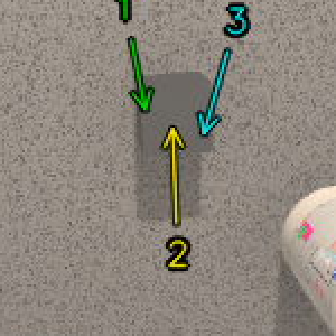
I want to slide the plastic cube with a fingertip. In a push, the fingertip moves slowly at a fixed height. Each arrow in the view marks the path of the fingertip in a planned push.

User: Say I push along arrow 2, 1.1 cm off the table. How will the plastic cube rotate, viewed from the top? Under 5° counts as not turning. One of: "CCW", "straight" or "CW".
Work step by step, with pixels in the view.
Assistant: The push goes from (176, 223) to (172, 129).
In the view, it goes mostly up.
The center of mass is at (172, 112).
The push's line passes through the center of mass.
Pushing up, through the center of mass, slides it with almost no turn.
Answer: straight
